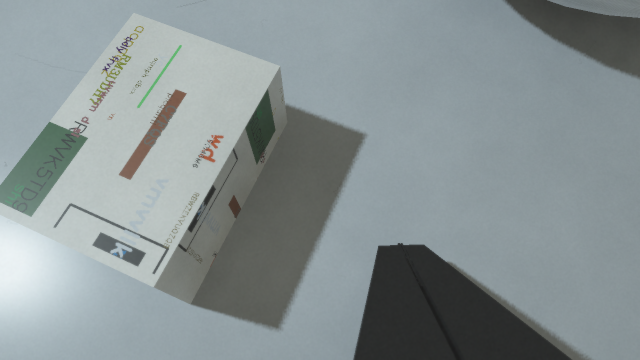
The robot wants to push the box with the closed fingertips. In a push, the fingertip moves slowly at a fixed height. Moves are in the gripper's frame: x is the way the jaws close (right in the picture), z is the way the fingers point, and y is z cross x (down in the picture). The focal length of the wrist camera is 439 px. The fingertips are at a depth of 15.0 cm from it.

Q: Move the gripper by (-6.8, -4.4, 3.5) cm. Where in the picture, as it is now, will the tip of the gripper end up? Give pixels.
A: (211, 122)

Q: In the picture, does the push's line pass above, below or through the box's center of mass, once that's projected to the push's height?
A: Above it

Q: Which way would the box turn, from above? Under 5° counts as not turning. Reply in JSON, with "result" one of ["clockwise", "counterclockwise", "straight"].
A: {"result": "counterclockwise"}
